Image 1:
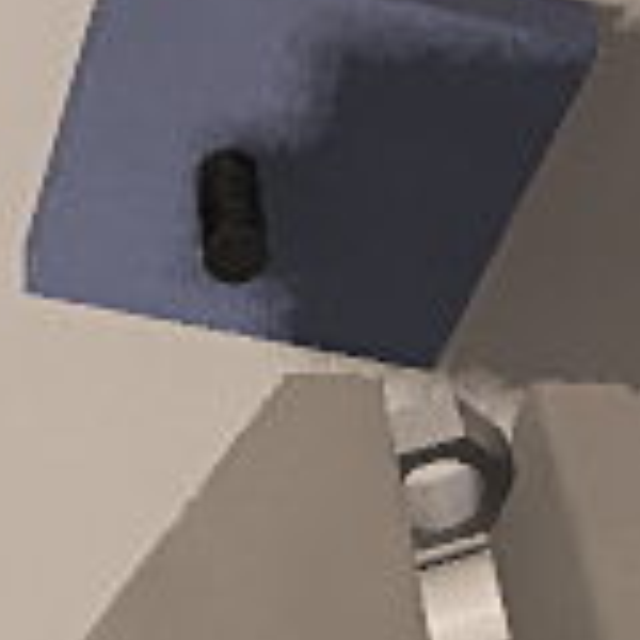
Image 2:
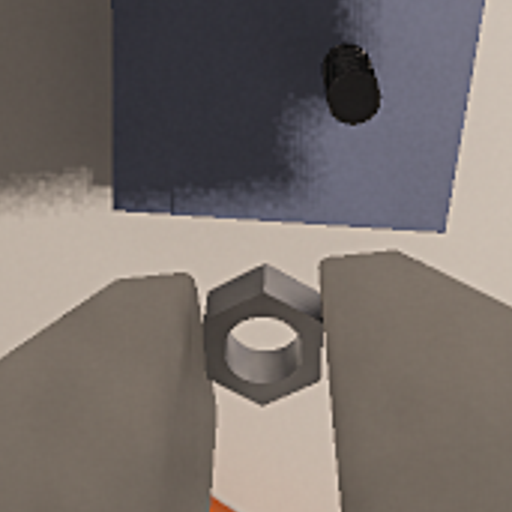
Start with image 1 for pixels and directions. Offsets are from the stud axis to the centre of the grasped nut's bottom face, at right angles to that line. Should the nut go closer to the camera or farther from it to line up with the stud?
Farther
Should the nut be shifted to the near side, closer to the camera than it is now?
No
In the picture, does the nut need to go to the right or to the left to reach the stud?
It needs to go to the left.
